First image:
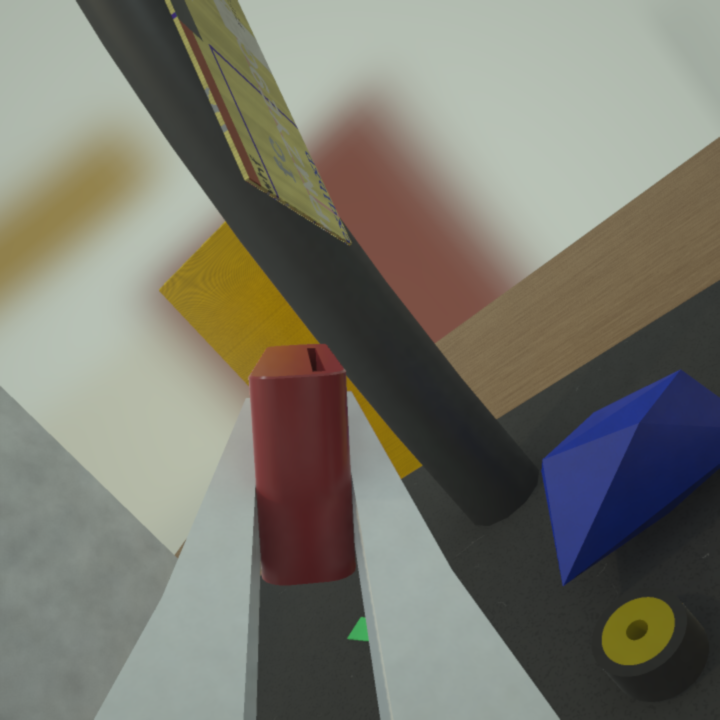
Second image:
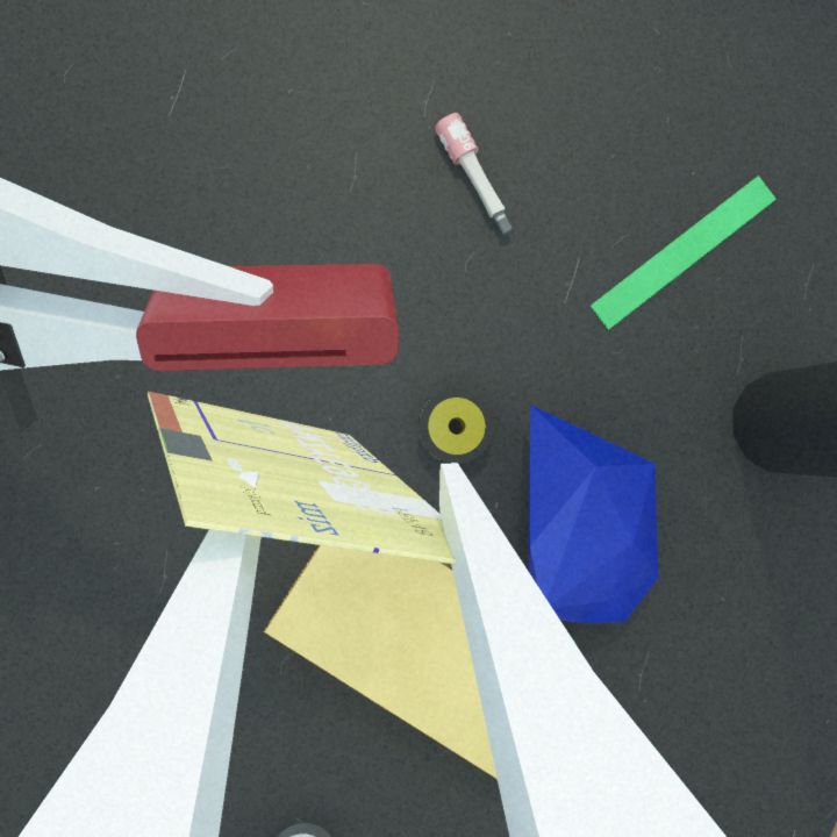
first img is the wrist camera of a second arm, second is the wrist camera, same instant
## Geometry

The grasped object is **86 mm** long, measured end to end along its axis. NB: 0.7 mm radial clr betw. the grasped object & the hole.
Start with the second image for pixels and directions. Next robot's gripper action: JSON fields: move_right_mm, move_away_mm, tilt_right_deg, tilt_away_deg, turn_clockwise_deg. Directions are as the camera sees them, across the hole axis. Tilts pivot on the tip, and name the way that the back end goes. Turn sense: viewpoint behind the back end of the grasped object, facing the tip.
{"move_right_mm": -3.2, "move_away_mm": 0.2, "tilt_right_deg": -12, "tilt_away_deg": 24, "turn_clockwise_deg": -22}
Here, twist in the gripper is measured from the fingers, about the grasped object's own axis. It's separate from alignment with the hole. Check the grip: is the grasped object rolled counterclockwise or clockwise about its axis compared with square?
clockwise
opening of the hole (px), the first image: [314, 357]
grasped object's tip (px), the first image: [308, 218]
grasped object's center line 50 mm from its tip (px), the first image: [222, 30]
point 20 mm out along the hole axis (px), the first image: [309, 262]
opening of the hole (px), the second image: [251, 355]
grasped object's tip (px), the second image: [254, 415]
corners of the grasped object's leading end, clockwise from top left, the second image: [154, 392], [344, 433], [343, 436], [153, 395]
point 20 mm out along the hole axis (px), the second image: [245, 394]
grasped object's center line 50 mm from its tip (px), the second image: [302, 476]
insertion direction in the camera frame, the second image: [-0.10, -0.59, 0.80]
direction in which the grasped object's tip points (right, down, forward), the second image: [-0.39, -0.25, 0.89]
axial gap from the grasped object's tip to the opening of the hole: 29.6 mm
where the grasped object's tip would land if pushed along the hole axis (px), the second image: [262, 356]
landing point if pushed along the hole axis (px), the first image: [316, 355]
